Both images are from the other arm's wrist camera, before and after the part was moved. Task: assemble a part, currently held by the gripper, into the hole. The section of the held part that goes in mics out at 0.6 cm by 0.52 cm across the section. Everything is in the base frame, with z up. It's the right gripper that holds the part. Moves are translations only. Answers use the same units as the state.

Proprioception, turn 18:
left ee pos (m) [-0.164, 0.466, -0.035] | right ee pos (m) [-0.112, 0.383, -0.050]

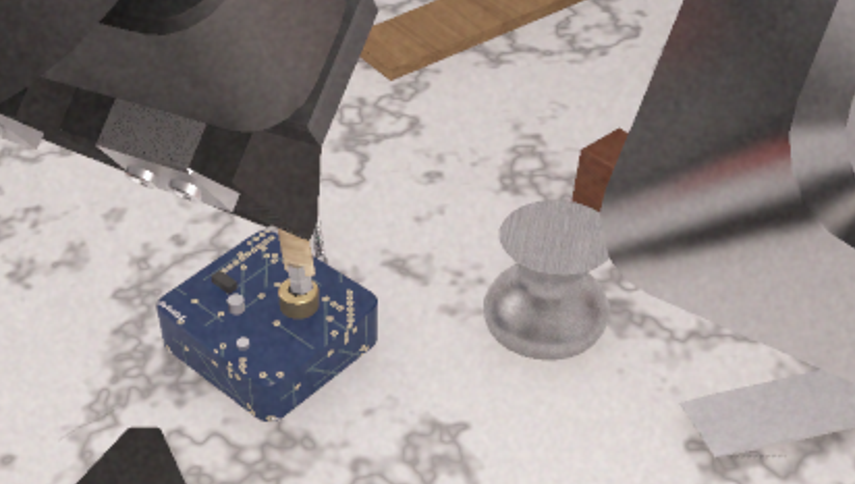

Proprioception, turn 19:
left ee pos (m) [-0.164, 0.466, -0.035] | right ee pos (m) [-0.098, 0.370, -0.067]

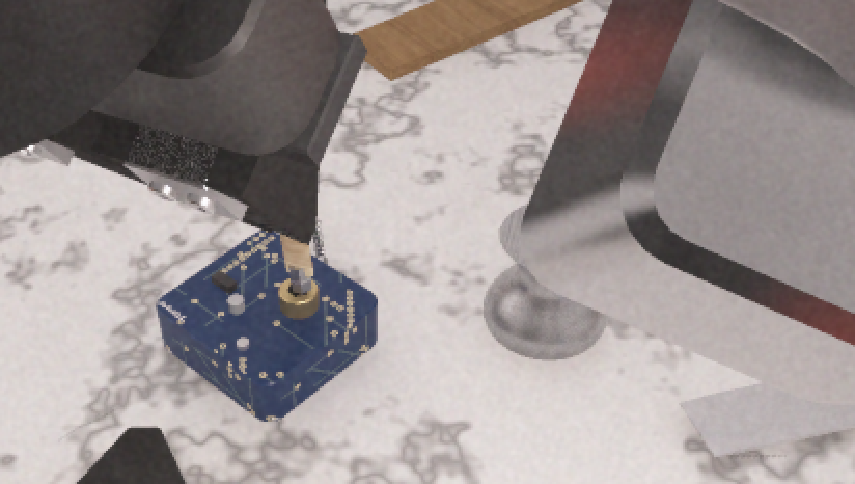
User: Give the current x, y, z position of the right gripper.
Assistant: [-0.098, 0.370, -0.067]
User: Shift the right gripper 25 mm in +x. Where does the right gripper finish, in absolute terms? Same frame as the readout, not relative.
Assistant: [-0.073, 0.370, -0.067]
